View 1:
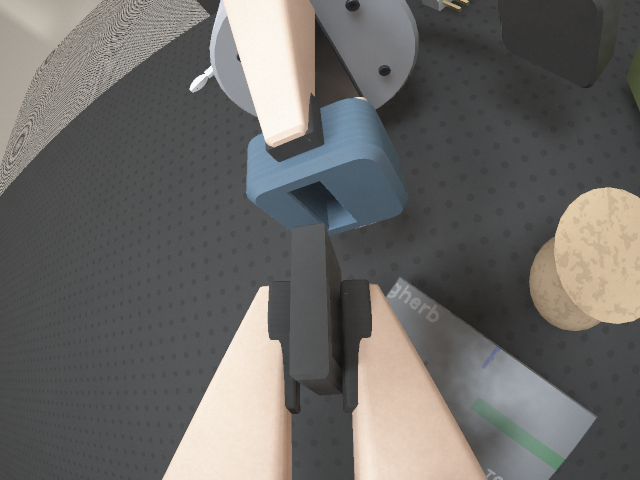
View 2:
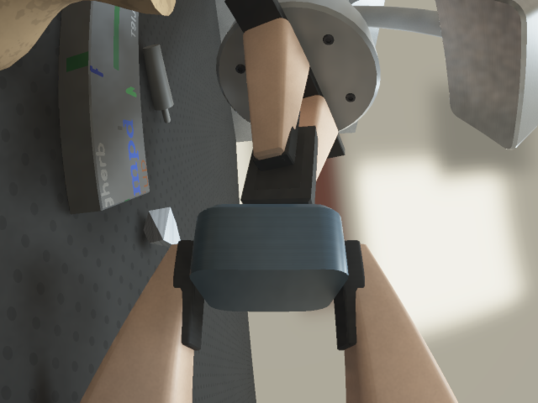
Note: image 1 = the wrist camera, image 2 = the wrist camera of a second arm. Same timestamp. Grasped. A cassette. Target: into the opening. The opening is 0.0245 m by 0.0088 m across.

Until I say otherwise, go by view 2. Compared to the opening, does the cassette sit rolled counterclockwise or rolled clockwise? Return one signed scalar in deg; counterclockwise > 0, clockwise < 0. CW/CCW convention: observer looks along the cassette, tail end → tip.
-14
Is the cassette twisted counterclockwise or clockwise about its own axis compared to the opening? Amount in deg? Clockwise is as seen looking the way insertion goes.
Clockwise, 14°
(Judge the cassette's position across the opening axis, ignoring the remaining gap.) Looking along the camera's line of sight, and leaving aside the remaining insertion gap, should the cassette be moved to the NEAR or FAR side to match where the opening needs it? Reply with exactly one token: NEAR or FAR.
NEAR
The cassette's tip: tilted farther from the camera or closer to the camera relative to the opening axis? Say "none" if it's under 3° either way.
none
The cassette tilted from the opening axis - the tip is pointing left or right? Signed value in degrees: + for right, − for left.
-8
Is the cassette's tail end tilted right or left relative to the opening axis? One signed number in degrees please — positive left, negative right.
-8
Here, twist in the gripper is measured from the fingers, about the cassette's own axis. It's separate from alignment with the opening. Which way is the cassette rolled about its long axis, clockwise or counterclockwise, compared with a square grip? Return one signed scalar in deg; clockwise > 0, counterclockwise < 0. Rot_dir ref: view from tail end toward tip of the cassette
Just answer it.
-12
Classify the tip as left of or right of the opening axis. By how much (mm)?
Right, 2.4 mm
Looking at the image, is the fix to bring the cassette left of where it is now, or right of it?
The fix is to bring it left.
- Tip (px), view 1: (318, 248)
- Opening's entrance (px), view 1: (325, 208)
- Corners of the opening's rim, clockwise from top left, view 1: (289, 193), (319, 182), (355, 221), (329, 229)
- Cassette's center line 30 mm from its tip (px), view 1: (321, 362)
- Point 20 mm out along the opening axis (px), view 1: (332, 276)
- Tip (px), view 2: (276, 208)
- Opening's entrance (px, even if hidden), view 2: (269, 239)
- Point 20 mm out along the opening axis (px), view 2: (269, 186)
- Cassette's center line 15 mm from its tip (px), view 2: (282, 173)
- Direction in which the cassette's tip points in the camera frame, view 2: [-0.14, 0.82, -0.55]
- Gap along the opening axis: 12.6 mm
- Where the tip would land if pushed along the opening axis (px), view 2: (277, 242)
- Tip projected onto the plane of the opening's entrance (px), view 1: (315, 206)
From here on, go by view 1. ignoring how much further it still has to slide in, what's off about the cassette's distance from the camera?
it's too close
